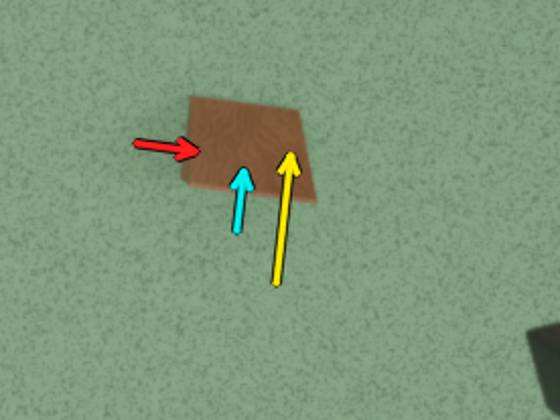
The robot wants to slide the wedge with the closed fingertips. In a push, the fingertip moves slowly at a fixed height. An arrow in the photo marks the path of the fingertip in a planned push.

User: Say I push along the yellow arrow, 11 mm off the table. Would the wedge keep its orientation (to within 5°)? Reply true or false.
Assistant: false
